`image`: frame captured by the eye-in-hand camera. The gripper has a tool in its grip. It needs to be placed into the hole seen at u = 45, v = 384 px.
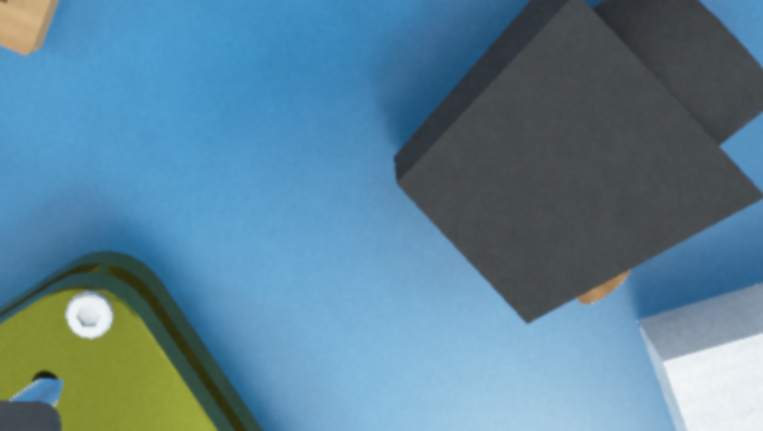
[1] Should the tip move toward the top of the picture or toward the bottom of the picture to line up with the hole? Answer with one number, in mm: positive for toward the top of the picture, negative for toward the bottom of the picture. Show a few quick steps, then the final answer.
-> Tip at [61, 381], hole at [45, 384]
Gap along the axis ≈ 62.9 mm
Pushed straight in, it lands at [160, 221]
Its miss has a component of 170.2 px toward the top of the picture
Scale that way ≈ 6.79 px/mm
Offset = 170.2 / 6.79 = 25.1 mm
Answer: -25.1

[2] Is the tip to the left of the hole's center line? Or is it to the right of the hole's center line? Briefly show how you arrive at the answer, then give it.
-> Tip at [61, 381], hole at [45, 384]
Gap along the axis ≈ 62.9 mm
Pushed straight in, it lands at [160, 221]
Its miss has a component of 113.8 px to the right
Scale that way ≈ 6.98 px/mm
Offset = 113.8 / 6.98 = 16.3 mm
Answer: Right

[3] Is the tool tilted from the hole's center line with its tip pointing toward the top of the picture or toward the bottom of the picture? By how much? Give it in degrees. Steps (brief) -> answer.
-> Tip at [61, 381]
10 mm back along its center line: [19, 412]
If it were straight, that would be at [35, 422]
The difference has a component of 8.0 px toward the top of the picture
At about 10.97 px/mm, that's 8.0 / 10.97 = 0.7 mm
Its back end leans asin(0.7 / 10) = 4° that way, so its tip points toward the bottom of the picture
Answer: 4 deg down

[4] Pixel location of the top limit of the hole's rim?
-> [45, 370]

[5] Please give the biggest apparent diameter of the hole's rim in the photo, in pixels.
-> 29

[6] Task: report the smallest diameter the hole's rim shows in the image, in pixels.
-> 27

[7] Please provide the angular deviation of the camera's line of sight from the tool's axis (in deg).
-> 26

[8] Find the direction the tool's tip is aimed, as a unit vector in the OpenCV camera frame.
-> [0.36, -0.12, 0.93]

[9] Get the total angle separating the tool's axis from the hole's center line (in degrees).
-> 9
